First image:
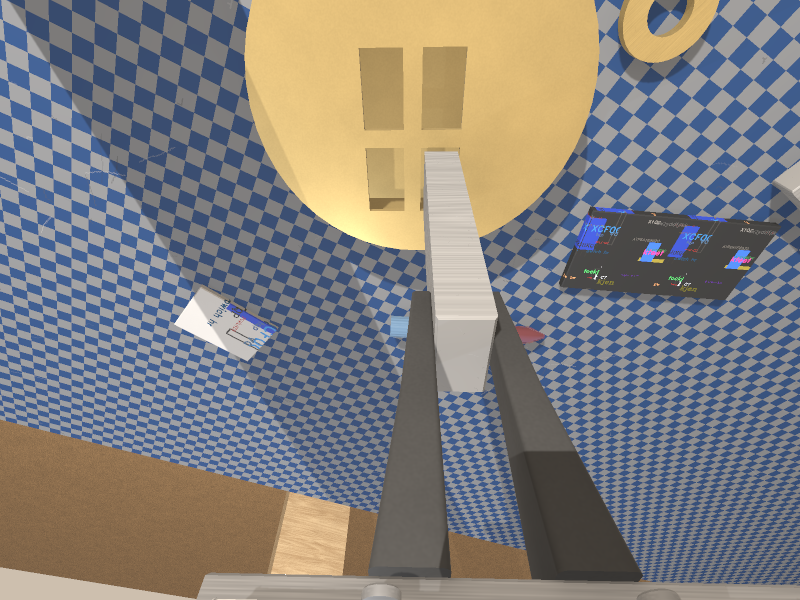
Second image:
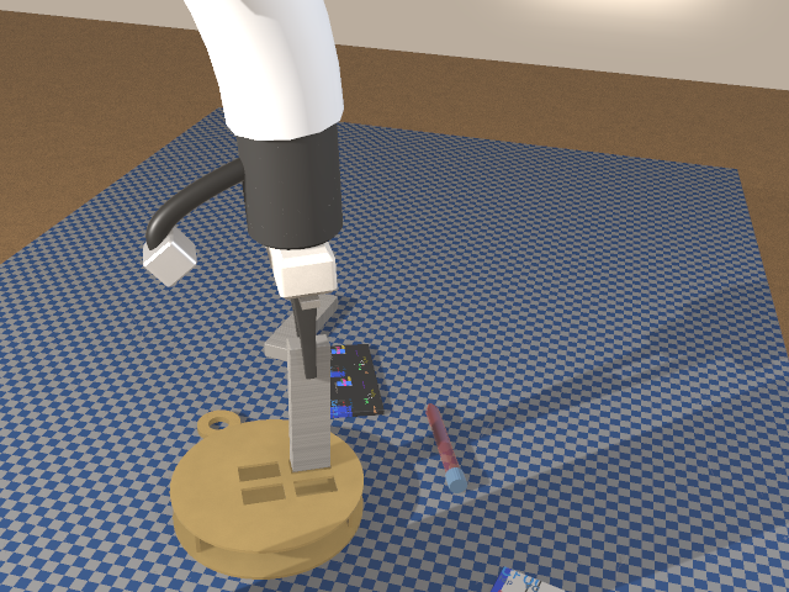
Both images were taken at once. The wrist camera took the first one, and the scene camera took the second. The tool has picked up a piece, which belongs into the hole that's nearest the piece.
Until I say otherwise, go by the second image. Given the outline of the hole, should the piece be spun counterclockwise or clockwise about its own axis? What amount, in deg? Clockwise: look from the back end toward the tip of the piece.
0°
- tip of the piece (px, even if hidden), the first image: (439, 181)
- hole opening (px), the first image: (438, 180)
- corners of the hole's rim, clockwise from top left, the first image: (421, 147), (459, 147), (455, 210), (420, 210)
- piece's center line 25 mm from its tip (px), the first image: (442, 205)
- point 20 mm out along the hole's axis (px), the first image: (441, 199)
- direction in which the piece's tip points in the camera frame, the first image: [0.02, -0.64, 0.77]
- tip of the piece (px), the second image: (309, 463)
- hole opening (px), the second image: (309, 464)
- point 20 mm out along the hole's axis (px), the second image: (309, 444)
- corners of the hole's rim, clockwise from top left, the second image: (288, 459), (327, 454), (331, 468), (291, 474)
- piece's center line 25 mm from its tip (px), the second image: (309, 438)
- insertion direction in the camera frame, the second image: [-0.04, 0.86, 0.50]
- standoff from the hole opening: 0 mm
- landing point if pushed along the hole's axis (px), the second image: (309, 463)
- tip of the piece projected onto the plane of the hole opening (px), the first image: (439, 181)
